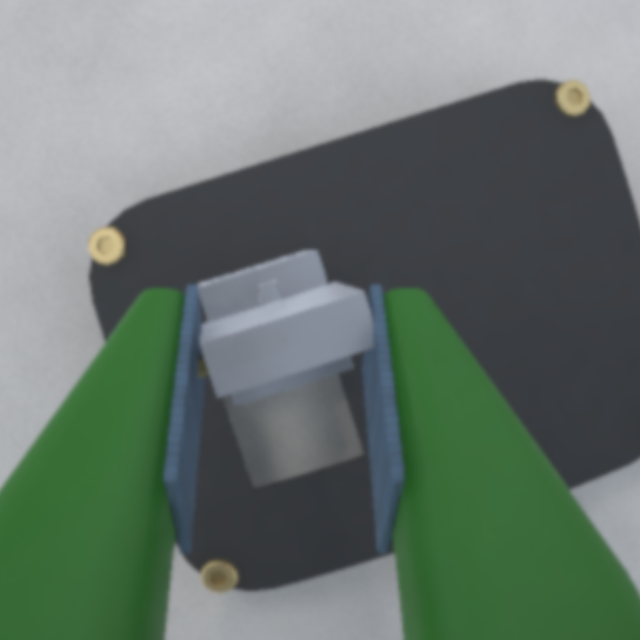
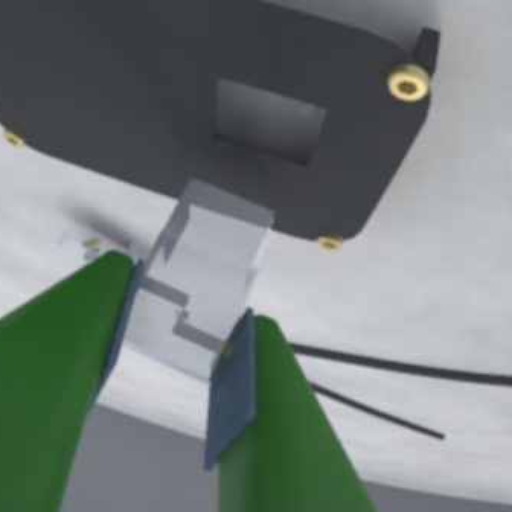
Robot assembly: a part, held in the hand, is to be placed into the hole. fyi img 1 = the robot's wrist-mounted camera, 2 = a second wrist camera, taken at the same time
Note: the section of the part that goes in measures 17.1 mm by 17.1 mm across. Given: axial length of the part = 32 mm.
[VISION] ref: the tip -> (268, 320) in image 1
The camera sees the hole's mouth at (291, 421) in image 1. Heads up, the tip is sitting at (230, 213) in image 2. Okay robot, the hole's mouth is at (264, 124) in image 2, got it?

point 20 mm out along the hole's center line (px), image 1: (292, 452)
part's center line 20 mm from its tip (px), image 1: (281, 333)
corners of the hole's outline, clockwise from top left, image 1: (217, 383), (330, 349), (364, 457), (253, 490)
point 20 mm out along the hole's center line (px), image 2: (230, 220)
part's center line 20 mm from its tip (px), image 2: (187, 300)
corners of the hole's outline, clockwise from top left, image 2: (215, 76), (326, 109), (307, 167), (212, 138)
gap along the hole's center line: 0.0102 m
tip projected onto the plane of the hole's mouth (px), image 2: (246, 171)
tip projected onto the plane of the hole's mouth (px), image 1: (270, 314)
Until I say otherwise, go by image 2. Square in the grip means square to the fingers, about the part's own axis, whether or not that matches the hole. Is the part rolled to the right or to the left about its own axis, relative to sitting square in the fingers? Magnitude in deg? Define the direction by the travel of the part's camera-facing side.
17.4° left
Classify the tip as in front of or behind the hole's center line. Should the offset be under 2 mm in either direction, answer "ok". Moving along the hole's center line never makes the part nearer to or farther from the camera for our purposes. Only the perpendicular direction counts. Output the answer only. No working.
behind
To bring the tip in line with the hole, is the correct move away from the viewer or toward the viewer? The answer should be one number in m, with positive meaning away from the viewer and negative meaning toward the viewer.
-0.0184
